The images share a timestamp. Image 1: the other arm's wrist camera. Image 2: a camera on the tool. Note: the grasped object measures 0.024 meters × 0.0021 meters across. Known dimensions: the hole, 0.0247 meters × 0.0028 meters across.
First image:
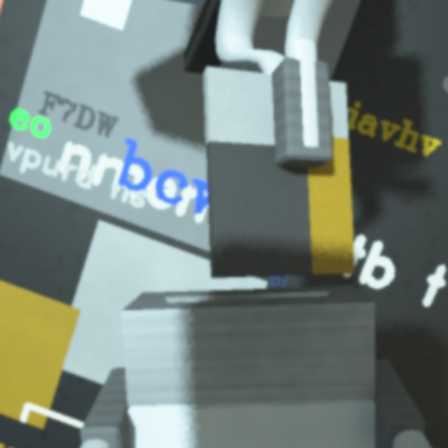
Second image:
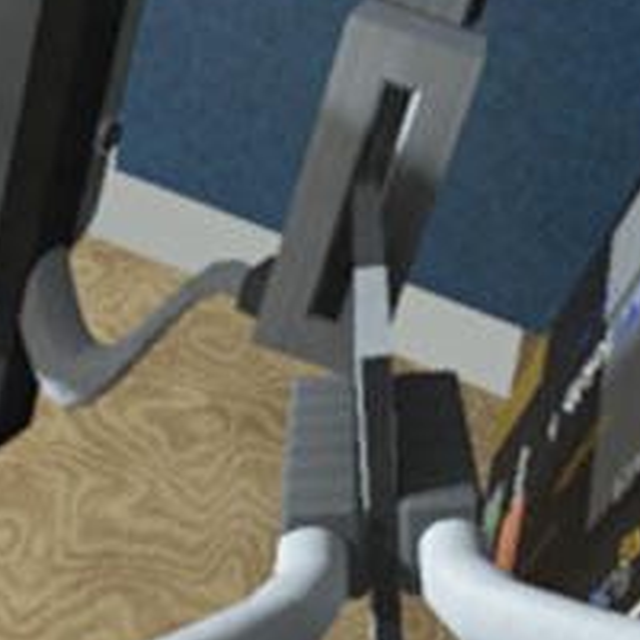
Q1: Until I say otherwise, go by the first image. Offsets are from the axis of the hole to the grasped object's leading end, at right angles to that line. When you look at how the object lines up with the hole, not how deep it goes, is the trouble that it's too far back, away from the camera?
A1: Yes
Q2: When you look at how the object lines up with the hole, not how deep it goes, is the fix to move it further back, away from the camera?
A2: No
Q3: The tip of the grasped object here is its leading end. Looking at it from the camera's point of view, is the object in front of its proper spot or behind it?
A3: behind
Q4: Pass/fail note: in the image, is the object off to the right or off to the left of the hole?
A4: Off to the right
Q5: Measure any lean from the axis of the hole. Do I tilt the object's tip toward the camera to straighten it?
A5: No.
